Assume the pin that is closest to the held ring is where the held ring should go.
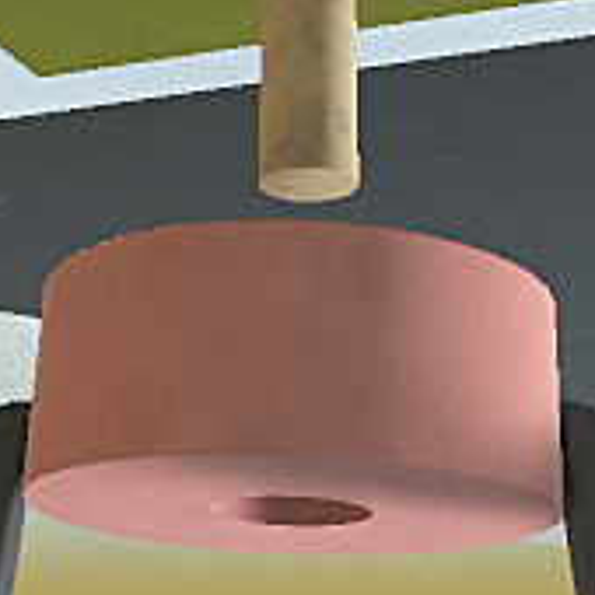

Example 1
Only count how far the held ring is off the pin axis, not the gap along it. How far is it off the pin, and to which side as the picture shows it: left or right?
0.7 mm to the left

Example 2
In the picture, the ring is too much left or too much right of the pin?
Too much left

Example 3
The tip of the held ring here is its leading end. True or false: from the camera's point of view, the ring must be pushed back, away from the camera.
True

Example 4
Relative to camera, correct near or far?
Far

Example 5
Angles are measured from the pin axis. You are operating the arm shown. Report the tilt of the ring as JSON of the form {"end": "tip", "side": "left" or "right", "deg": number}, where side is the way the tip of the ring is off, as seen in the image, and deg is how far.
{"end": "tip", "side": "right", "deg": 2}
